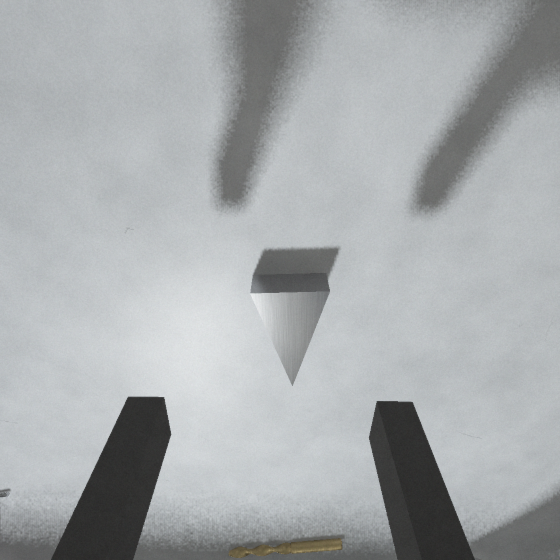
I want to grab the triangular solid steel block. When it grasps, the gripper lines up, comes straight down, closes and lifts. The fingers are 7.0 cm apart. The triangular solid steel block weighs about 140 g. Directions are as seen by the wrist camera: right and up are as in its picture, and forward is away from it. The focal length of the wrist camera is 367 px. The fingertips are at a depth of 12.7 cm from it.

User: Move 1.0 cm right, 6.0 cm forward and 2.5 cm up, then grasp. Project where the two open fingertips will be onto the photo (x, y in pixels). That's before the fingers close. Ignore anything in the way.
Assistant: (224, 321) and (362, 324)

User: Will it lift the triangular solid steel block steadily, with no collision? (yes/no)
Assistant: yes
